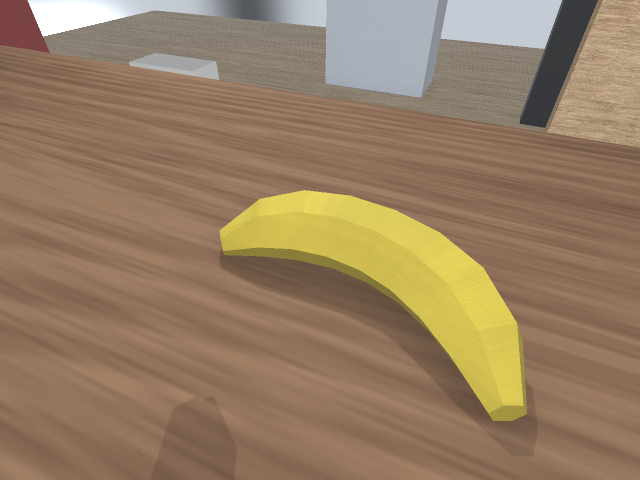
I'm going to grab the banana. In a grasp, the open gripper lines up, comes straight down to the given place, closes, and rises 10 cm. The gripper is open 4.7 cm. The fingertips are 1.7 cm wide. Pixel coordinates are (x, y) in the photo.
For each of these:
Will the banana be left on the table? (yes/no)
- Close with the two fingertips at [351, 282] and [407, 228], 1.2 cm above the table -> no
